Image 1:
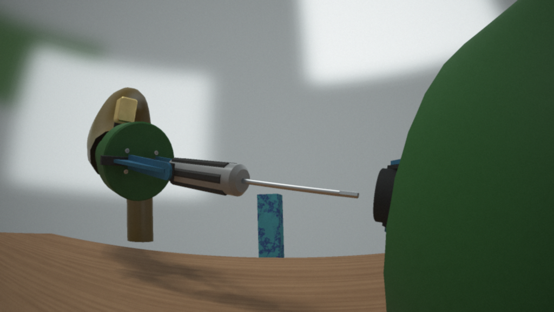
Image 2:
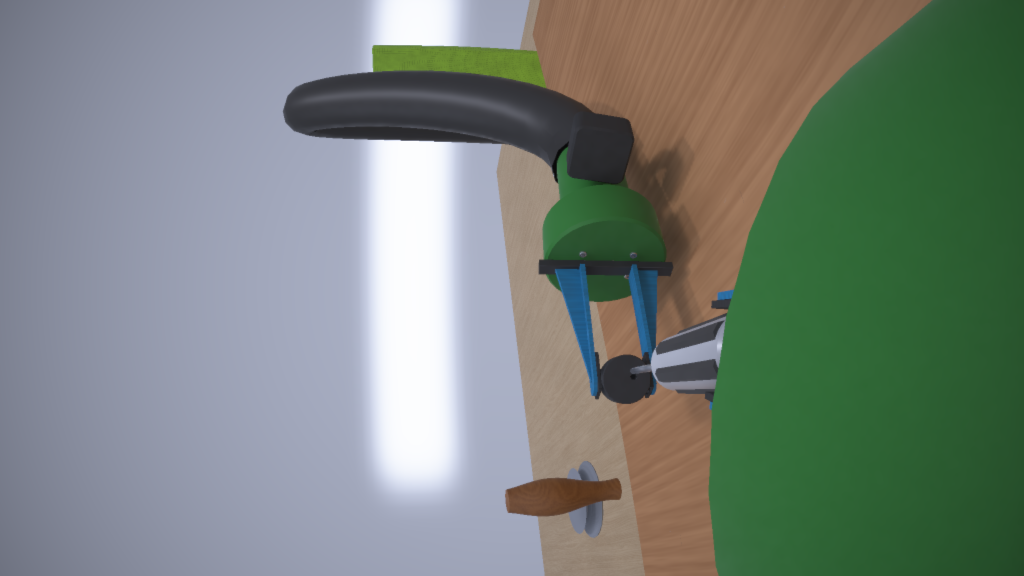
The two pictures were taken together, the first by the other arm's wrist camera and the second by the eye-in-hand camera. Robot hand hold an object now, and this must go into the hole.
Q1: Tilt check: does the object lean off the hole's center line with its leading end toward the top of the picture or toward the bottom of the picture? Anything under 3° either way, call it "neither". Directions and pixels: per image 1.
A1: neither
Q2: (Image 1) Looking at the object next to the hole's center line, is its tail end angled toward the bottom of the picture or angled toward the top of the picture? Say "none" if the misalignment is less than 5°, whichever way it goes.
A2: none
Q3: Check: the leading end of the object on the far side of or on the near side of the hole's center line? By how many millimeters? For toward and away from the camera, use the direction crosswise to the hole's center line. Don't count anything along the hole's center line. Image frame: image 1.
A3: Near side, 3 mm
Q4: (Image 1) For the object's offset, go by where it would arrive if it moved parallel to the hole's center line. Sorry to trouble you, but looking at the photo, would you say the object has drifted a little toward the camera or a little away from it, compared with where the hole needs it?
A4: toward
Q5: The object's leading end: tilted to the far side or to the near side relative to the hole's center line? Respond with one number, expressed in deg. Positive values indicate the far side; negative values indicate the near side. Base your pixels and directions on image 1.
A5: +0.2
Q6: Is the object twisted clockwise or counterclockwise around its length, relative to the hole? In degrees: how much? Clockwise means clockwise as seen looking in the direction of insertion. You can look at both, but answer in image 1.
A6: Hard to tell from this view: somewhere between 2.0° counterclockwise and 40.0° counterclockwise. A closer look or another angle would help.
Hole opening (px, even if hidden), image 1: (377, 202)
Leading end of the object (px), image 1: (358, 195)
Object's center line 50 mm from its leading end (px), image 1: (274, 185)
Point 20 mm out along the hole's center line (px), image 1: (341, 197)
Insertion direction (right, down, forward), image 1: [0.84, 0.07, -0.53]
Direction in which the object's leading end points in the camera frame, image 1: [0.85, 0.06, -0.53]
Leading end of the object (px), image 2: (632, 370)
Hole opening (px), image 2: (633, 376)
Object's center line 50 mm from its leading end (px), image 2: (658, 366)
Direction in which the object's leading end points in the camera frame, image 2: [0.01, 0.20, 0.98]
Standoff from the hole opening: 10 mm
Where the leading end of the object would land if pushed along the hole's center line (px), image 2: (629, 371)
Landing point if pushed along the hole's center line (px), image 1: (377, 197)
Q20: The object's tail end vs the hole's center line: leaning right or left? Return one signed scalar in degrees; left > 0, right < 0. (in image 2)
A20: -0.9
